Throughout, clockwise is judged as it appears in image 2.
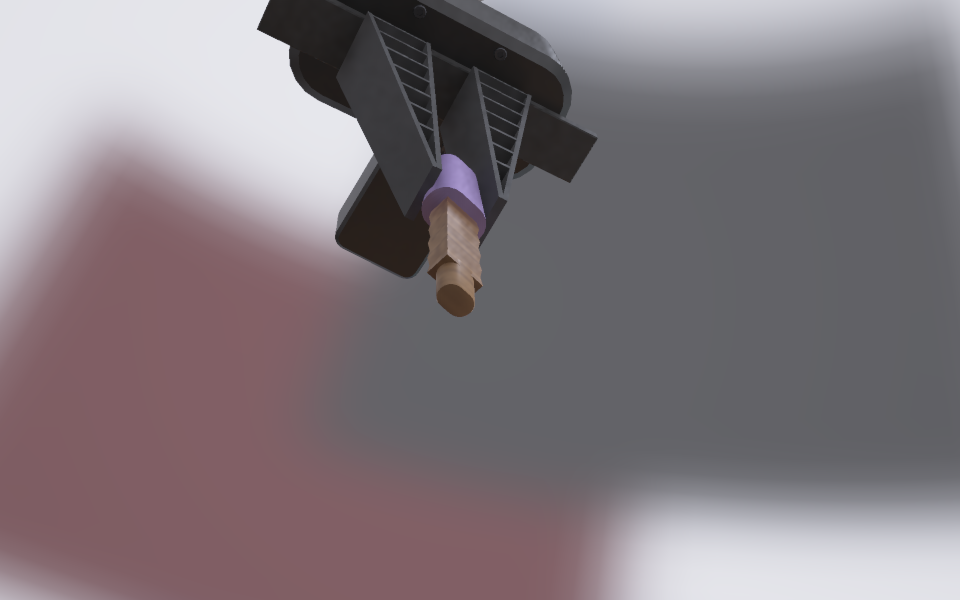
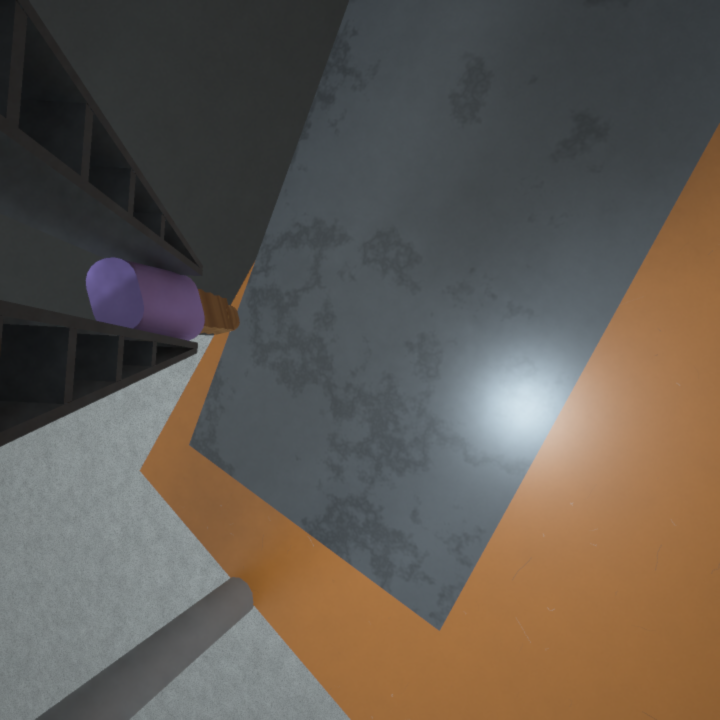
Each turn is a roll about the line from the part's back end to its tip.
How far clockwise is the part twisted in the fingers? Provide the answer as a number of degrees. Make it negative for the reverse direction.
-17

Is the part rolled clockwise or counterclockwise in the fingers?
counterclockwise
